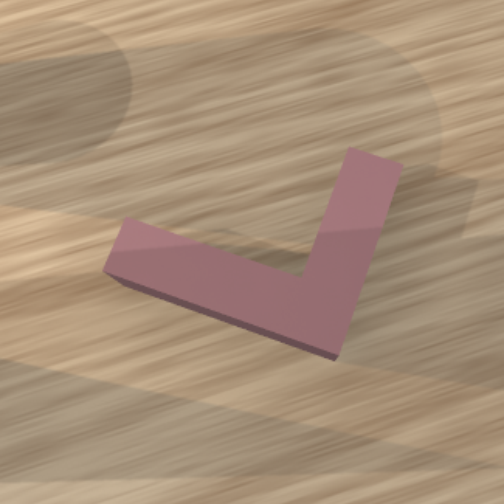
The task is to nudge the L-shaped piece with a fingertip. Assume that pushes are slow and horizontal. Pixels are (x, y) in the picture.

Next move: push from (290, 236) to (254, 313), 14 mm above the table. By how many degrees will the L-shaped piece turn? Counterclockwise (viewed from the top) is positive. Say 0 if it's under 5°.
0
